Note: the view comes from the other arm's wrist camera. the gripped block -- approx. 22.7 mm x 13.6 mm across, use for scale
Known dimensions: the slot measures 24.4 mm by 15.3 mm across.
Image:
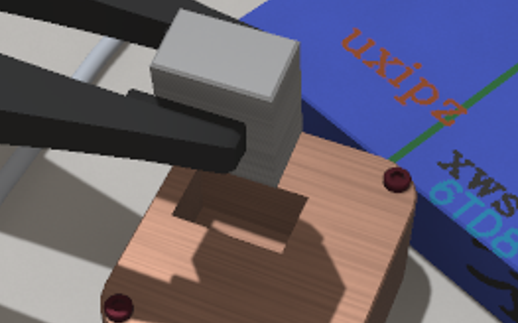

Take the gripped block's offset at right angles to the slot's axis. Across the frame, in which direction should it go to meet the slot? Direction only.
right

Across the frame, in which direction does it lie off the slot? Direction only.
left

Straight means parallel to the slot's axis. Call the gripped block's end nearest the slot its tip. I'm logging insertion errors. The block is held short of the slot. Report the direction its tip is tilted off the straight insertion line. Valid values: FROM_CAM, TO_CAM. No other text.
FROM_CAM

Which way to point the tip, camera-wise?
Toward the camera.

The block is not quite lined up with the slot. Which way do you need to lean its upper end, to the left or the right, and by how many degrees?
To the right, 3°

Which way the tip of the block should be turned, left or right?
It should be turned to the left.

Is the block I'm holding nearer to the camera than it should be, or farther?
It's nearer than it should be.
